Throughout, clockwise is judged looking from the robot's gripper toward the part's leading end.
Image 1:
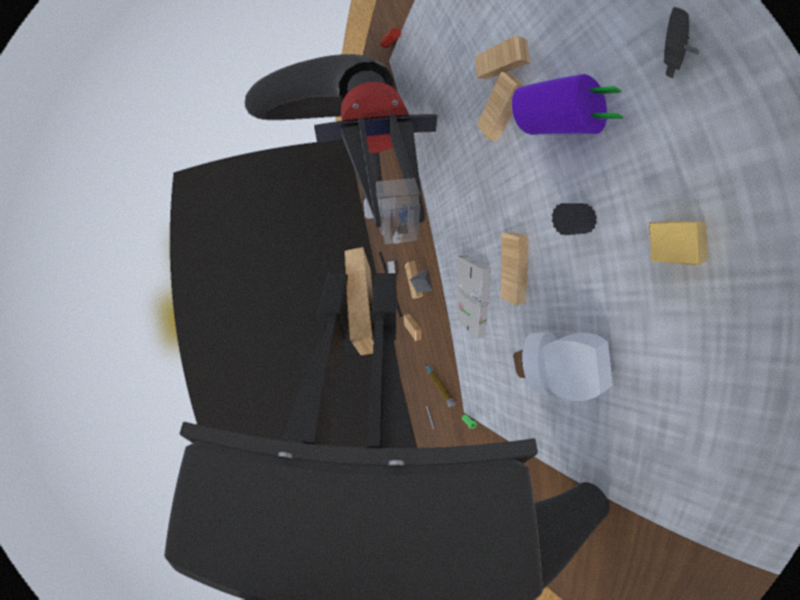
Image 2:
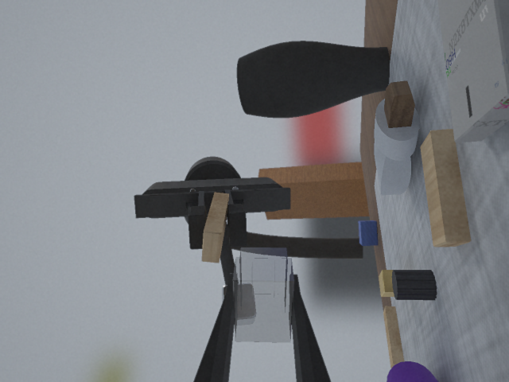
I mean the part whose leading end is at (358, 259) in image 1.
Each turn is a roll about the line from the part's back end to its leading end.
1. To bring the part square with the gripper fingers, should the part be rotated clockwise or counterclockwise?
clockwise
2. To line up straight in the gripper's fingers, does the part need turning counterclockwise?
no
